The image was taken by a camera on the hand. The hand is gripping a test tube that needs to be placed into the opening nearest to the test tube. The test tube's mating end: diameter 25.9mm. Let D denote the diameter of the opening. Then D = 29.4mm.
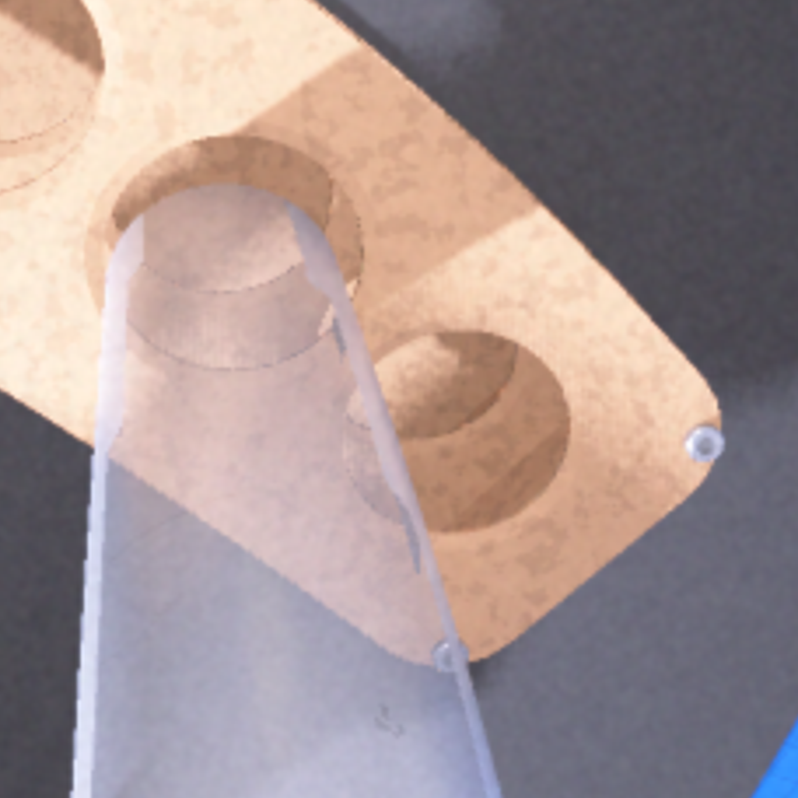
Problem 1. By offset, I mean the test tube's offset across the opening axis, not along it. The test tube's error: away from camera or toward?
Away from the camera.
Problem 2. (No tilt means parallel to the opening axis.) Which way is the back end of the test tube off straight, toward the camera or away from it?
Away from the camera, by 3°.
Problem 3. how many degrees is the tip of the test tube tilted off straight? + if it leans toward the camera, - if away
+3°
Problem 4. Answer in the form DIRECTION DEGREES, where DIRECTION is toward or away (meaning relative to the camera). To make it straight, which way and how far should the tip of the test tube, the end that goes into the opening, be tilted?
away 3
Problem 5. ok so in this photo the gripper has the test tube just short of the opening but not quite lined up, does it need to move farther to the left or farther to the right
farther to the right
